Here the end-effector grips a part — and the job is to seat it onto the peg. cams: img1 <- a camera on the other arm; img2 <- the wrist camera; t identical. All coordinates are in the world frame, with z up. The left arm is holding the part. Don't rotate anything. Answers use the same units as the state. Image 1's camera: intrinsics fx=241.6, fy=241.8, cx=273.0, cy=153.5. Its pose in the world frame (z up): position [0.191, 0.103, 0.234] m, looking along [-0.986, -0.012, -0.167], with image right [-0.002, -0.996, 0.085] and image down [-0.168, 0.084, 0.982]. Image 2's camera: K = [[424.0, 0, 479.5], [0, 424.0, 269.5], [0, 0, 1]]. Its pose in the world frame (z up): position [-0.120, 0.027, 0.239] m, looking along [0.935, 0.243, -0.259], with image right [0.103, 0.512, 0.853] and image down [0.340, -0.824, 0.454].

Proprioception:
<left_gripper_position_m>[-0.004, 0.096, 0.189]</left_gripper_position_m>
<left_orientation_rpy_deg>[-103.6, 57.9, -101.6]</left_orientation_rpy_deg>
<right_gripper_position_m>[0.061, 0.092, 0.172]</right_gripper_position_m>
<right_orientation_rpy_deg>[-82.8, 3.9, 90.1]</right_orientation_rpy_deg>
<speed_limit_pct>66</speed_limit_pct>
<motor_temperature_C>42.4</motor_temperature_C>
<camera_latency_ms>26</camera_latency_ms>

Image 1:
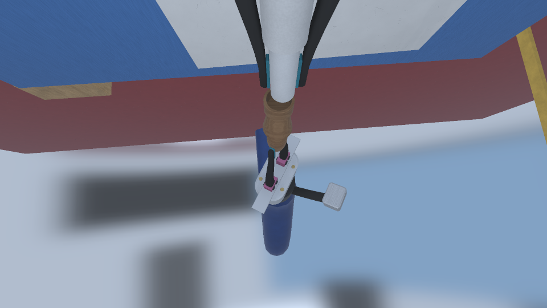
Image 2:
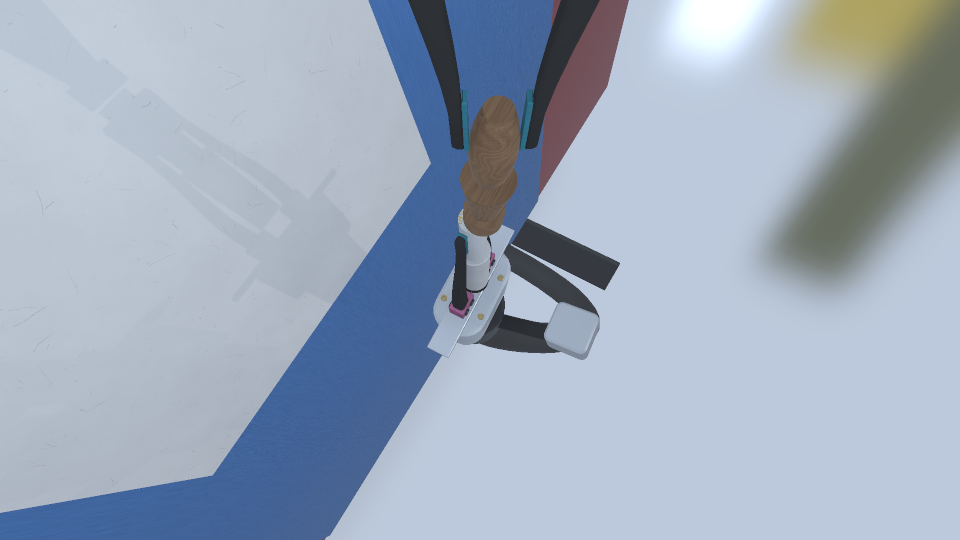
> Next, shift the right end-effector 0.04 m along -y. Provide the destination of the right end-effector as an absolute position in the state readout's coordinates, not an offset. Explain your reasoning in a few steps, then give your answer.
Now at [0.061, 0.092, 0.172]
Move by [0.000, -0.040, 0.000]
x: 0.061 + 0.000 = 0.061
y: 0.092 - 0.040 = 0.052
z: 0.172 + 0.000 = 0.172
So: [0.061, 0.052, 0.172]
